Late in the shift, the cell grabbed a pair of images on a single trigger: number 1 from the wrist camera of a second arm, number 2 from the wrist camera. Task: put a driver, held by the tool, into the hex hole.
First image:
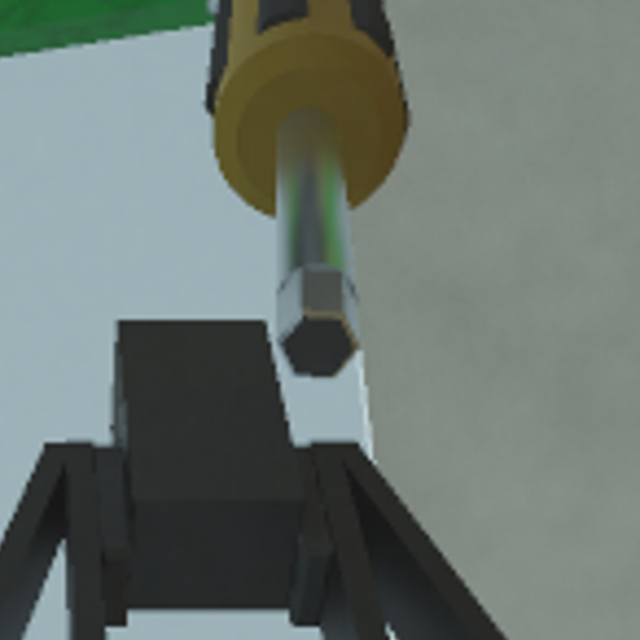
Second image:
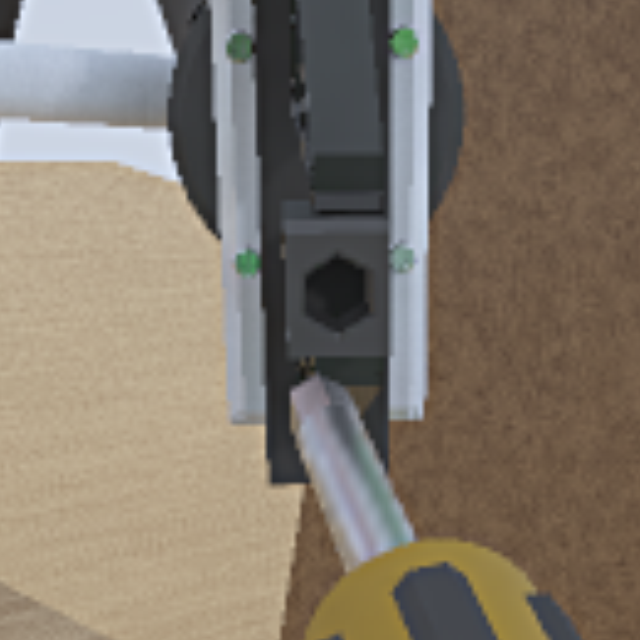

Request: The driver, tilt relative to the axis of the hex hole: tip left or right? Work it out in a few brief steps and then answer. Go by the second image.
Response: Tip at (317, 405)
50 mm back along its center line: (401, 602)
If it were straight, that would be at (329, 535)
The difference has a component of 73.7 px right
At about 10.49 px/mm, that's 73.7 / 10.49 = 7.0 mm
Its back end leans asin(7.0 / 50) = 8° that way, so its tip points left
So: Left
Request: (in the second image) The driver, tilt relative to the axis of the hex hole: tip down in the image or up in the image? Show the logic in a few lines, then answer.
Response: Tip at (317, 405)
50 mm back along its center line: (401, 602)
If it were straight, that would be at (329, 535)
The difference has a component of 70.6 px down in the image
At about 10.26 px/mm, that's 70.6 / 10.26 = 6.9 mm
Its back end leans asin(6.9 / 50) = 8° that way, so its tip points up in the image
So: Up
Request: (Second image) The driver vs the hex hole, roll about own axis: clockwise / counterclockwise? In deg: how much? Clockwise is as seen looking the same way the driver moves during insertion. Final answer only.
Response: 0 degrees
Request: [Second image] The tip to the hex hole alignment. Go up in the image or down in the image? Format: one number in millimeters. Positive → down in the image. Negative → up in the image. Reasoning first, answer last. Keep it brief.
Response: Tip at (317, 405), hex hole at (338, 296)
Gap along the axis ≈ 0.7 mm
Pushed straight in, it lands at (317, 403)
Its miss has a component of 107.6 px down in the image
Scale that way ≈ 9.0 px/mm
Offset = 107.6 / 9.0 = 12.0 mm
So: -12.0
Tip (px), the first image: (318, 347)
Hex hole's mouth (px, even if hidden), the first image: (185, 376)
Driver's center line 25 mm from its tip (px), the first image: (313, 242)
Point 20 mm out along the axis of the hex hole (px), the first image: (169, 262)
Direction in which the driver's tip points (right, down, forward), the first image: [-0.13, 0.57, -0.81]
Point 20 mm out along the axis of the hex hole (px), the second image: (344, 332)
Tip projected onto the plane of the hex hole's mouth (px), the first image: (319, 351)
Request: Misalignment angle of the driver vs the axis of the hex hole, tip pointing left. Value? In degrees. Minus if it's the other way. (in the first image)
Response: 6
